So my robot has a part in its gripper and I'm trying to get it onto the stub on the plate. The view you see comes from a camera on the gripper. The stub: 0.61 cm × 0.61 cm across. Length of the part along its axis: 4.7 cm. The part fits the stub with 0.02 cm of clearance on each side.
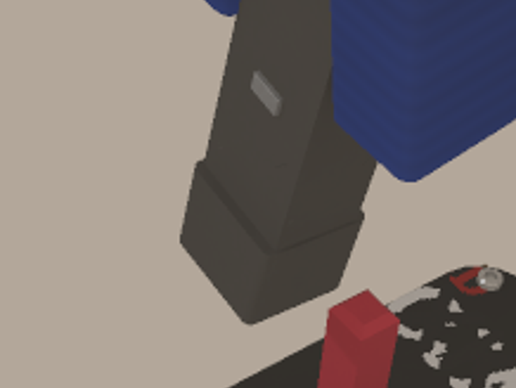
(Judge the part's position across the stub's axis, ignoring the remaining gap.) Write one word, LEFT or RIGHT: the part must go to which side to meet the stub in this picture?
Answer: RIGHT
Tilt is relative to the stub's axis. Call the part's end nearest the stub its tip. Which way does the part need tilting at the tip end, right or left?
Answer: Right
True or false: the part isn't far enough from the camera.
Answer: True
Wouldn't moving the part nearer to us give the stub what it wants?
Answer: No
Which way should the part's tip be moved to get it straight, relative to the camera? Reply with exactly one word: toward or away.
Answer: toward
